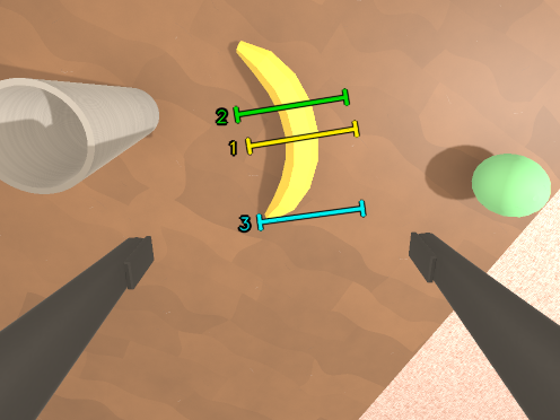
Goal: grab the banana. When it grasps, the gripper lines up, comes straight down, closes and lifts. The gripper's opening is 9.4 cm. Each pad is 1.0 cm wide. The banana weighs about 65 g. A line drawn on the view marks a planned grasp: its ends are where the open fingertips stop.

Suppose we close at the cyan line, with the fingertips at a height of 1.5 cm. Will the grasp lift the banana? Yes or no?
No
